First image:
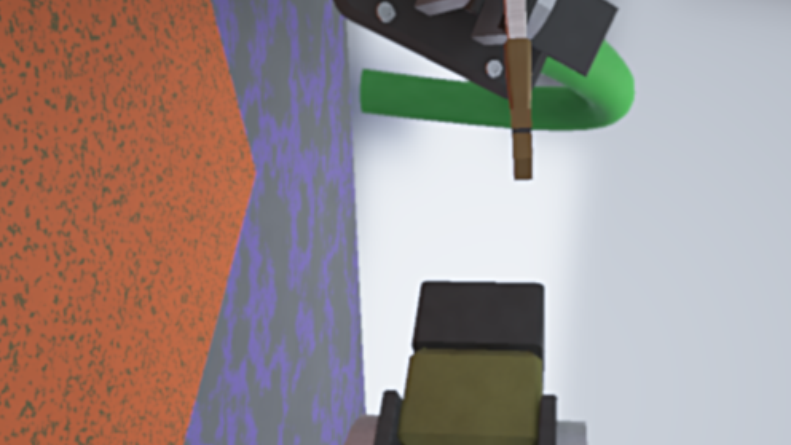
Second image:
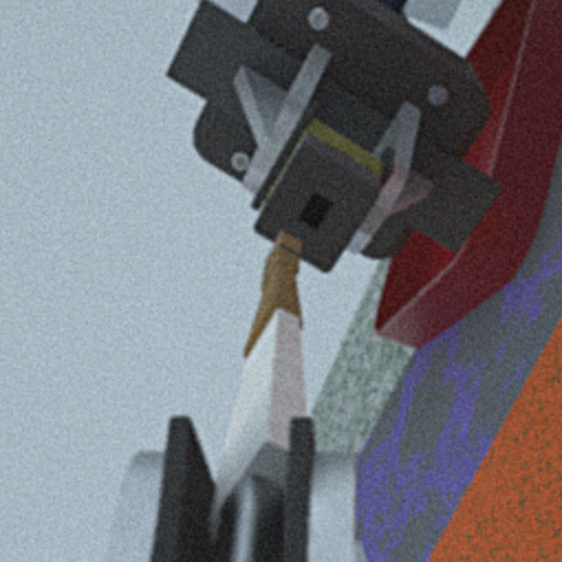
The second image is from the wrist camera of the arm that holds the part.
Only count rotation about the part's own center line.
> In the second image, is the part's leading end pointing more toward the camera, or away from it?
Away
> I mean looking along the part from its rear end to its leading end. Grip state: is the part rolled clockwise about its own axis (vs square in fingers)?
Yes
